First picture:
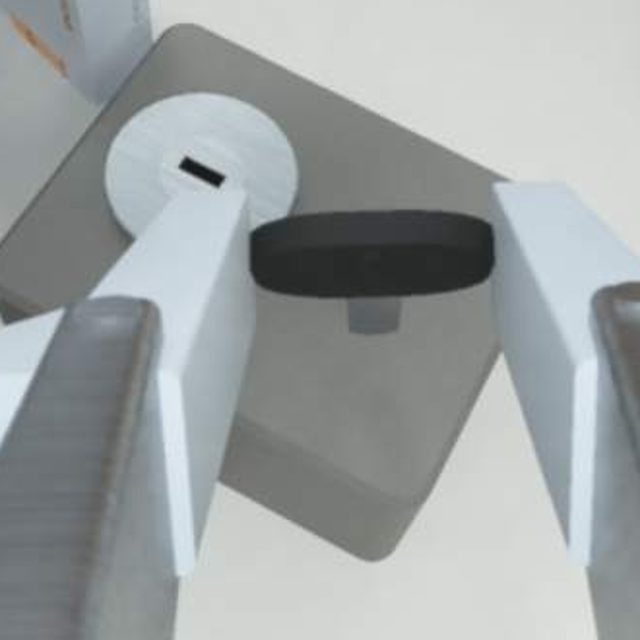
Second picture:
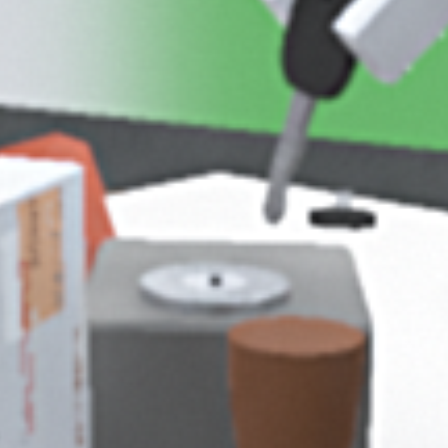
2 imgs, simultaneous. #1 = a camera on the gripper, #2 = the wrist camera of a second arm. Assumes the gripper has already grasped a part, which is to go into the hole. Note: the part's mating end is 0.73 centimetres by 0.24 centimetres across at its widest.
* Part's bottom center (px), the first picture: x=372, y=326
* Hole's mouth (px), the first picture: x=202, y=172
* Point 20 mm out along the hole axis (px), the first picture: x=199, y=100
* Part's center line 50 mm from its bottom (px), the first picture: x=371, y=242
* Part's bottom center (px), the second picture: x=270, y=225
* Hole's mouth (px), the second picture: x=215, y=281
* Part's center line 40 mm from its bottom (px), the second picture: x=319, y=48
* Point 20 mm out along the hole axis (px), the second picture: x=215, y=183
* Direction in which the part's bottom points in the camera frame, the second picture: [-0.30, 0.89, 0.34]
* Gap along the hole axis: 4 mm
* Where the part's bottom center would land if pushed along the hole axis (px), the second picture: x=269, y=243
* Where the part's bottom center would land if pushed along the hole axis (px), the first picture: x=369, y=337
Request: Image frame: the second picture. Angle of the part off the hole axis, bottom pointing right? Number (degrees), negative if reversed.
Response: -15
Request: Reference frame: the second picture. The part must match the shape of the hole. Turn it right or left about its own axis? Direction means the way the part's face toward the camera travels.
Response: Left
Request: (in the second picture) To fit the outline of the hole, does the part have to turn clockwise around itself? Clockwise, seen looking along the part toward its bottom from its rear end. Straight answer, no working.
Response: Yes
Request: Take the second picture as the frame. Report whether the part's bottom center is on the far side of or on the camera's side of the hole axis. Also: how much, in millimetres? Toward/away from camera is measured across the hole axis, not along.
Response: Far side, 36 mm
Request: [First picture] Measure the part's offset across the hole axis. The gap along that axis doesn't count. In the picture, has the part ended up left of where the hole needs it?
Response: No
